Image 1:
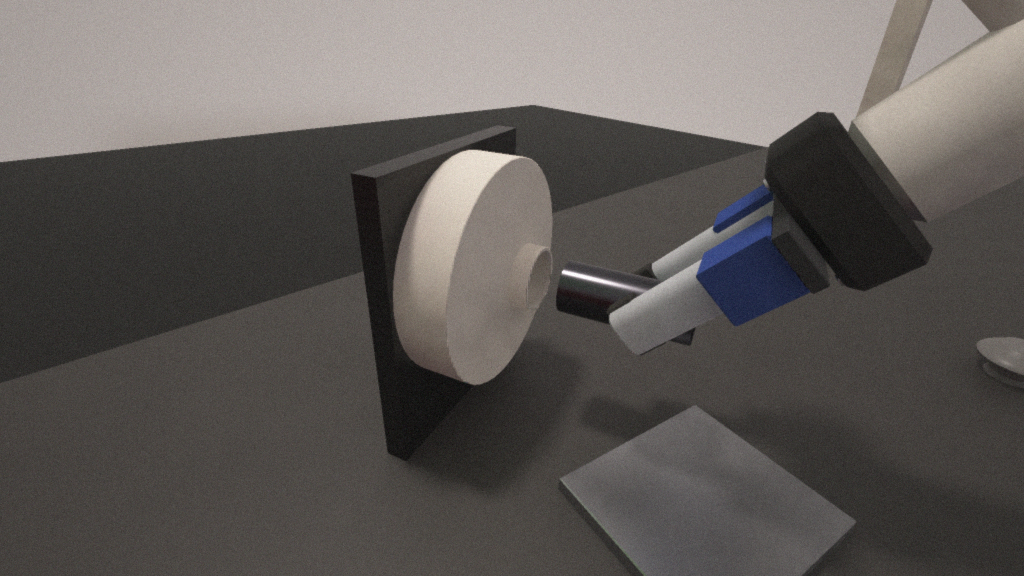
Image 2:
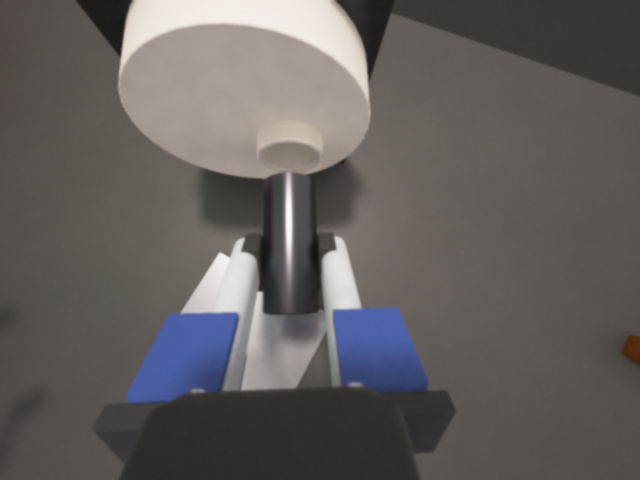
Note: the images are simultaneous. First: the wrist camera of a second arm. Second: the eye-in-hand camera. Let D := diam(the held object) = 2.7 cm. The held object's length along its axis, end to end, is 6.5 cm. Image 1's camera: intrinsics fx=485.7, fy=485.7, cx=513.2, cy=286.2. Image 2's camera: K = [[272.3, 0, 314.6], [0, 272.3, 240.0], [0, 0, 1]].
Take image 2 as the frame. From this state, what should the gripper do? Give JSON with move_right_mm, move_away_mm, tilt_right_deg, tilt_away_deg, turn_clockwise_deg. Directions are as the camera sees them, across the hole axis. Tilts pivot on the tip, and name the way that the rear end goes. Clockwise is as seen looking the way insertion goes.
{"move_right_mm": 0.2, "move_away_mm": 0.0, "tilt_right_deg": 0, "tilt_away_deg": 0, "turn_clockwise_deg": 0}
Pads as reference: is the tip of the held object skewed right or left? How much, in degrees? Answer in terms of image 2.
0.0 deg
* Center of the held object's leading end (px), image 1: [565, 285]
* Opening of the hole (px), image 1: [540, 279]
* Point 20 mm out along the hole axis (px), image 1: [576, 288]
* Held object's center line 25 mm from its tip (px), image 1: [613, 297]
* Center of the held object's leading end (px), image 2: [290, 183]
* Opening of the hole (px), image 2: [290, 158]
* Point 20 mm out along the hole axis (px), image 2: [290, 193]
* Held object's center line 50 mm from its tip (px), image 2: [290, 280]
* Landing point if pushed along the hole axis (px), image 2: [289, 158]
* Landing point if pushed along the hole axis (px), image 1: [540, 279]
